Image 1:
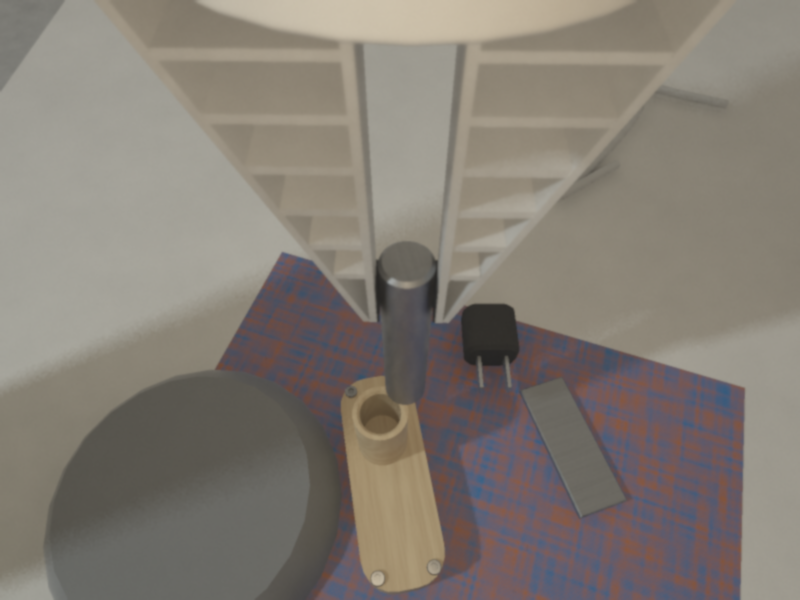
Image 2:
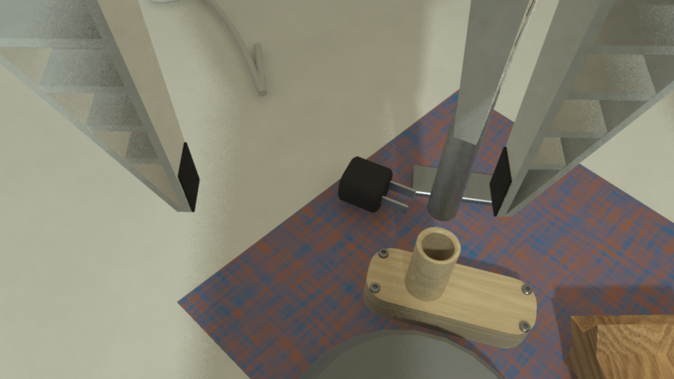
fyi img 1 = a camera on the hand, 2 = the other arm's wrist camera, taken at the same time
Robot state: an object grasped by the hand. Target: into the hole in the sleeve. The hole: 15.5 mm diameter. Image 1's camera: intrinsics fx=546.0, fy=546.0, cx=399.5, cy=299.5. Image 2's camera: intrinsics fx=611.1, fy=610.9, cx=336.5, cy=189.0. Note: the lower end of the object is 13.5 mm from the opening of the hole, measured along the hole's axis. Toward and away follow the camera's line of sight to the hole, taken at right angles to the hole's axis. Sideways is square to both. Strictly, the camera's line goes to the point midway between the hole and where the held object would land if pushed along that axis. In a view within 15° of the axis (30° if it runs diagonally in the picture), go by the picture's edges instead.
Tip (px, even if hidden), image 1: (405, 387)
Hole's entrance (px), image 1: (380, 412)
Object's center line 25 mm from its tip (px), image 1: (405, 355)
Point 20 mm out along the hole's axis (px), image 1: (378, 392)
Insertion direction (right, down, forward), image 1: [0.00, 0.52, 0.85]
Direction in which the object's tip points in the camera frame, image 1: [0.00, 0.53, 0.85]
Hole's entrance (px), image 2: (438, 245)
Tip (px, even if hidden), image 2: (441, 210)
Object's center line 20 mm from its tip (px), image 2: (450, 182)
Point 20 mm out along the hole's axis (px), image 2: (447, 219)
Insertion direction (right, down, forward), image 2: [-0.07, 0.63, 0.77]
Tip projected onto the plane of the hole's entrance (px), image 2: (435, 227)
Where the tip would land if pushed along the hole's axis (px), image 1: (404, 401)

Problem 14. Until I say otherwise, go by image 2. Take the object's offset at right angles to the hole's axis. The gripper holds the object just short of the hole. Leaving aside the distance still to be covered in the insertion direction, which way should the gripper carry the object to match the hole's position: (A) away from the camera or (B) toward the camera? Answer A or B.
B

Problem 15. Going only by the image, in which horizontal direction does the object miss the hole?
Leftward
